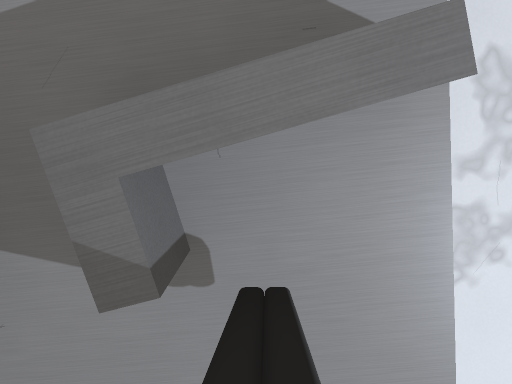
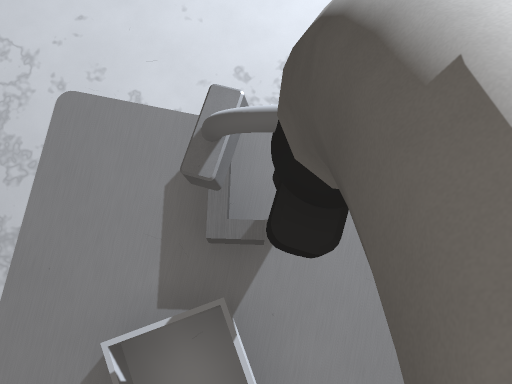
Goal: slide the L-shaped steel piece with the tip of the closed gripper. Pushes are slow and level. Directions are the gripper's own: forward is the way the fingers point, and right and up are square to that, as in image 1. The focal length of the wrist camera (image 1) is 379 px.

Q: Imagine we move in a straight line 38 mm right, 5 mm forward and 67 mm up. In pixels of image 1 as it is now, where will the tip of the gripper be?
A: [415, 51]

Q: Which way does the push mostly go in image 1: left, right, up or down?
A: up

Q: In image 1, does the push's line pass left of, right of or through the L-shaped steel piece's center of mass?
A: Right of it

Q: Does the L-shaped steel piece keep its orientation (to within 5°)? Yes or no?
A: No
